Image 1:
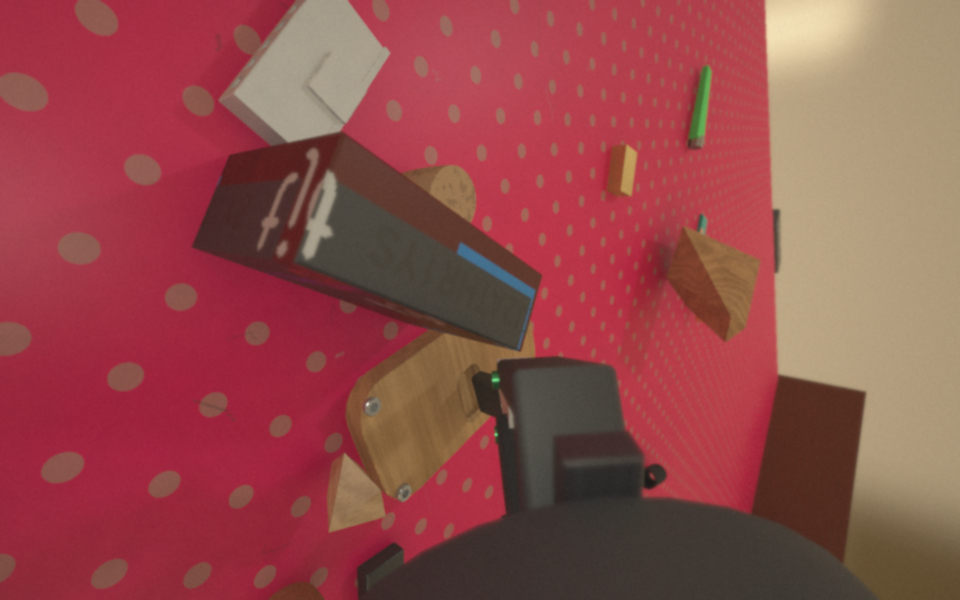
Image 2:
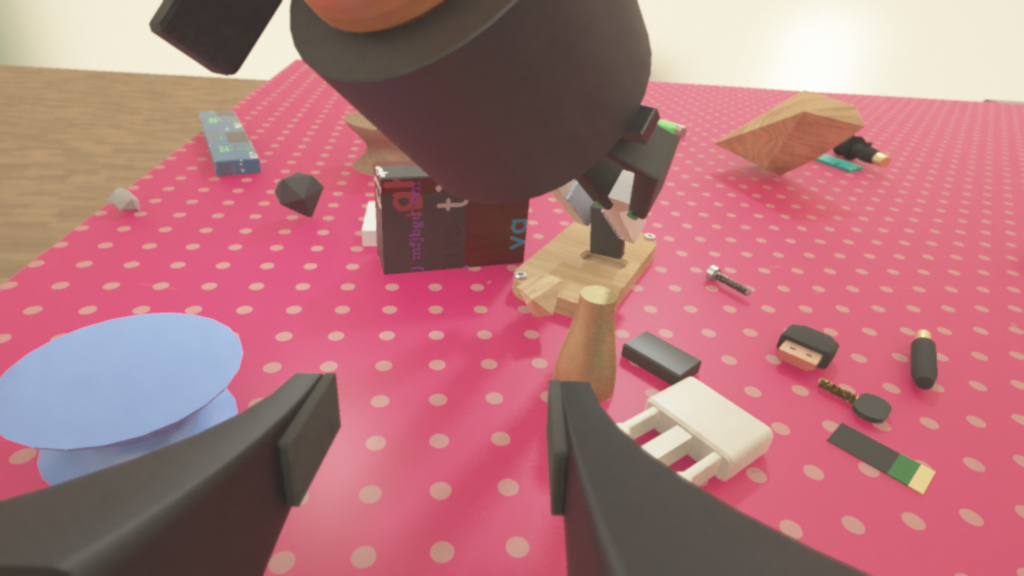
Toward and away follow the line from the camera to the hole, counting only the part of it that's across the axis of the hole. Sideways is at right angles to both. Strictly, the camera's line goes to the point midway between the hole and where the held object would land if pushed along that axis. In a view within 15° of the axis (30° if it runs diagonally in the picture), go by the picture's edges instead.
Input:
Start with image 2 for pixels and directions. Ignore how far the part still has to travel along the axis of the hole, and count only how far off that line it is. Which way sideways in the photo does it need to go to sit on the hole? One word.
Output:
left
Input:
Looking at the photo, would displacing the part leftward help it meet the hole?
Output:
Yes
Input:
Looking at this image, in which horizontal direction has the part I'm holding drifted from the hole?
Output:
To the right.
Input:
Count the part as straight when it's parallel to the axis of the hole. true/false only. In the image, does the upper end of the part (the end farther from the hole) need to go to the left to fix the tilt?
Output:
false
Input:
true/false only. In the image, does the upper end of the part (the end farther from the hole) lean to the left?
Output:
true
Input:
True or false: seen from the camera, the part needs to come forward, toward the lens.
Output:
True
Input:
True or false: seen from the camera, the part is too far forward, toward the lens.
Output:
False
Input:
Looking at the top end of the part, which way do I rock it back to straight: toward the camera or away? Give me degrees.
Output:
Away from the camera, 5°
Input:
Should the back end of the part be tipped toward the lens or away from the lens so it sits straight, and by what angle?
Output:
Away from the lens, 5°
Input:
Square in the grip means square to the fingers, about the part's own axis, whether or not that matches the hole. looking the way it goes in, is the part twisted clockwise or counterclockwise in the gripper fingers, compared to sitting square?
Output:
counterclockwise
